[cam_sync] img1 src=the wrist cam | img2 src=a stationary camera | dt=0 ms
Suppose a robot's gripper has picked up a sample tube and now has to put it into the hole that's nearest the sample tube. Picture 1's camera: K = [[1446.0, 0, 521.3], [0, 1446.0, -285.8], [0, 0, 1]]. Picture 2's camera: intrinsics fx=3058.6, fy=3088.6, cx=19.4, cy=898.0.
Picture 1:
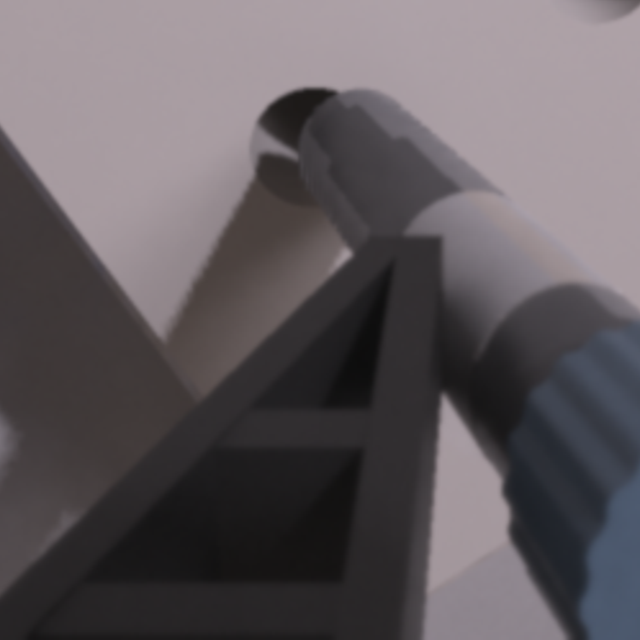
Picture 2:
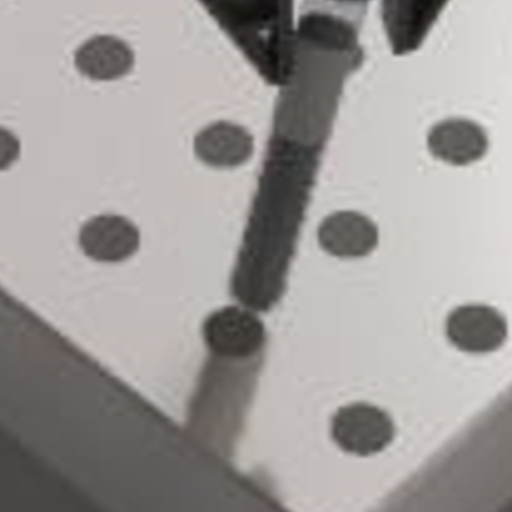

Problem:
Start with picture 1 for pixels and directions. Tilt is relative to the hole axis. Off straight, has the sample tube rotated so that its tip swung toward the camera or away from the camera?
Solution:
Away from the camera
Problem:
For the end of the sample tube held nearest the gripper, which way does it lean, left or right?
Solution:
right
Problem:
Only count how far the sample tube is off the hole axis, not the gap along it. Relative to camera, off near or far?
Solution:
Near
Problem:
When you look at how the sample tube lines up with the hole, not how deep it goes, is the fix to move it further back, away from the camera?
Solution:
Yes
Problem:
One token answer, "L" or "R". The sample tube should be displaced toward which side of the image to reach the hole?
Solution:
L
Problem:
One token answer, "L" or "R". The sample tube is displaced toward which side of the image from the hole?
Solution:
R
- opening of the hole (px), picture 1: (313, 147)
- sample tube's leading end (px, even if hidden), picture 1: (355, 146)
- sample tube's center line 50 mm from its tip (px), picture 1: (608, 432)
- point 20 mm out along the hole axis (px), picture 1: (295, 284)
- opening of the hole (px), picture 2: (233, 331)
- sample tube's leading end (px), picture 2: (252, 300)
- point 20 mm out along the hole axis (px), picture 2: (239, 240)
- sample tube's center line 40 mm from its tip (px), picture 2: (317, 65)
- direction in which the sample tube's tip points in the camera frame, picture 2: [-0.17, 0.65, 0.74]
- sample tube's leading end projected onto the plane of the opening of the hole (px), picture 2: (251, 318)
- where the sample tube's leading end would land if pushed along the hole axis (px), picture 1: (356, 123)
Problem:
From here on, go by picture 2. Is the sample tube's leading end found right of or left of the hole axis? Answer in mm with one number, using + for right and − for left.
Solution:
2.5
